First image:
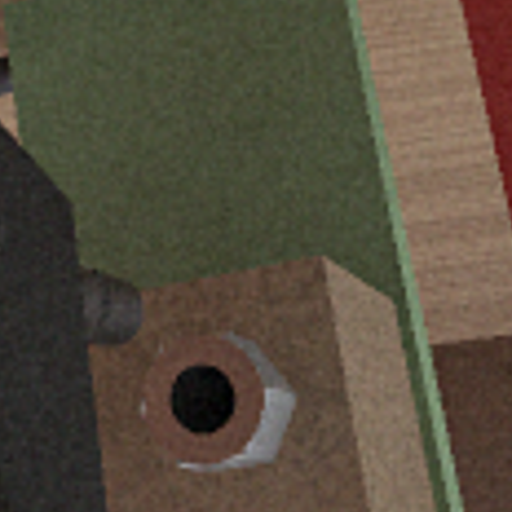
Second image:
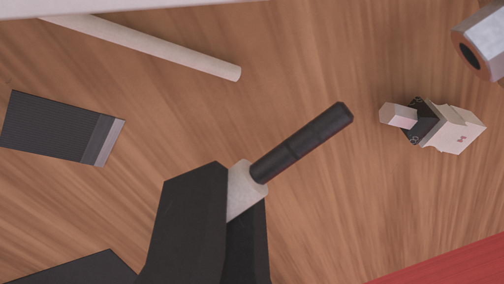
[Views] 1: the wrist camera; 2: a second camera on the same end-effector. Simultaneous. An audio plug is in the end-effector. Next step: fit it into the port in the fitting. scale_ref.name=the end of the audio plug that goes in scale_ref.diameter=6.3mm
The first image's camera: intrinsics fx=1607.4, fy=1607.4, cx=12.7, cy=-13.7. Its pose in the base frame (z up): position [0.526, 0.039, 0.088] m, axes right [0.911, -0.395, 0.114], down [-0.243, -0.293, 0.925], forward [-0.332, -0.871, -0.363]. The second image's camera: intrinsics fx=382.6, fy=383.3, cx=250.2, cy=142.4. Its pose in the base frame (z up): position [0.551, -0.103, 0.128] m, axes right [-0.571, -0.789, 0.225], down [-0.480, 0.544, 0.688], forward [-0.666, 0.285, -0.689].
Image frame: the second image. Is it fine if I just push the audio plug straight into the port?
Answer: No. Tilt the audio plug's back end 2° toward the top of the picture, pivoting on its tip. Move the audio plug 0.0049 m toward the bottom of the picture and 0.0030 m toward the viewer. Then push it straight in.
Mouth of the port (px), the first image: (202, 399)
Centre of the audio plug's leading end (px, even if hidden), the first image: (114, 312)
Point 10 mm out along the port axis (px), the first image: (172, 392)
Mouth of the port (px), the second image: (469, 56)
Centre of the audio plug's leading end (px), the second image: (348, 109)
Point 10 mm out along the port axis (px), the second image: (426, 83)
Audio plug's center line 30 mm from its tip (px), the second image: (254, 176)
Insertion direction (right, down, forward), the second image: [0.79, -0.54, -0.29]
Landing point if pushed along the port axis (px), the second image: (453, 40)
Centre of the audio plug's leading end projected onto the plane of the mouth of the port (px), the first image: (202, 342)
